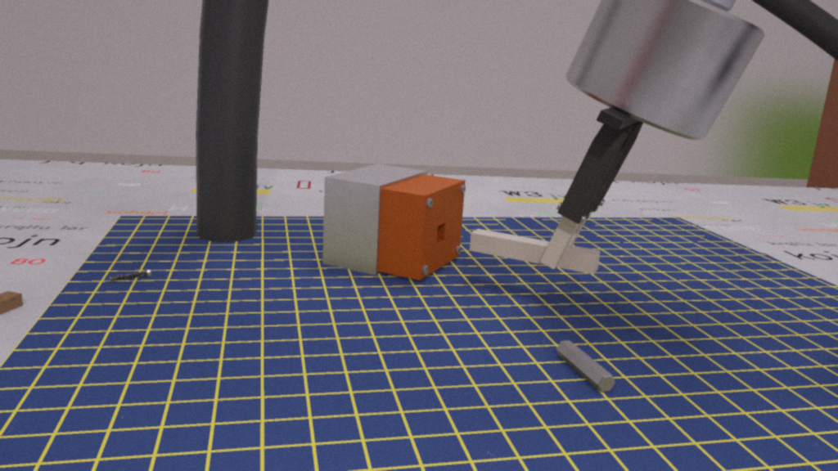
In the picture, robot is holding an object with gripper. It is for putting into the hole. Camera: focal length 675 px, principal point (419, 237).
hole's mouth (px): (441, 233)
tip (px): (473, 239)
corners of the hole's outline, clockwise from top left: (437, 226), (445, 222), (444, 240), (436, 244)
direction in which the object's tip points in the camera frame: [-0.90, -0.17, 0.40]
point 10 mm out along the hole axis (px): (455, 236)
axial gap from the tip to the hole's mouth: 23 mm
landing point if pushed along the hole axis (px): (441, 233)
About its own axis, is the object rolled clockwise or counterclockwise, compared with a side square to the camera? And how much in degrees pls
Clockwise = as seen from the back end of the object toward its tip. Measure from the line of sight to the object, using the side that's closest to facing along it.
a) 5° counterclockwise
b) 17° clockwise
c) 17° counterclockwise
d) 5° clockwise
c
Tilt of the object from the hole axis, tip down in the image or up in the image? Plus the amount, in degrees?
0°
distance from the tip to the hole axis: 0 mm
